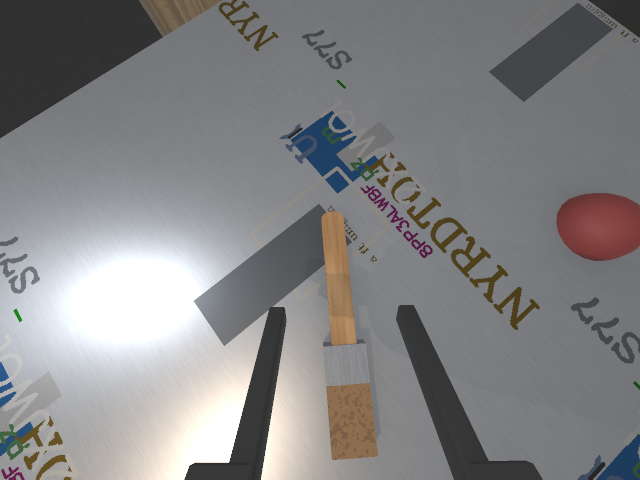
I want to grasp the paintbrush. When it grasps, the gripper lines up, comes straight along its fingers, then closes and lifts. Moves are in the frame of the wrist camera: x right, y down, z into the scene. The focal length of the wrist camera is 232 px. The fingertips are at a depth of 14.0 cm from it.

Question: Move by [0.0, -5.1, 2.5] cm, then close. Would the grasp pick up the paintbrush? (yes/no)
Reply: no
